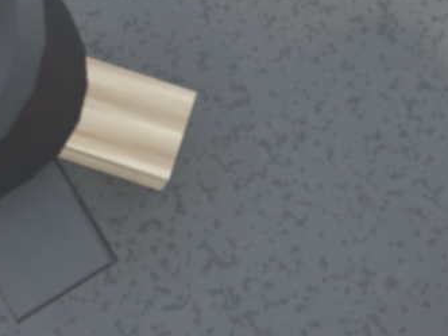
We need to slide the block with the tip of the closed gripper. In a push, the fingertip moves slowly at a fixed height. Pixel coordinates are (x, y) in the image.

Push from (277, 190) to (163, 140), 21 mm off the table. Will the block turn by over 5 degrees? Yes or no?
No
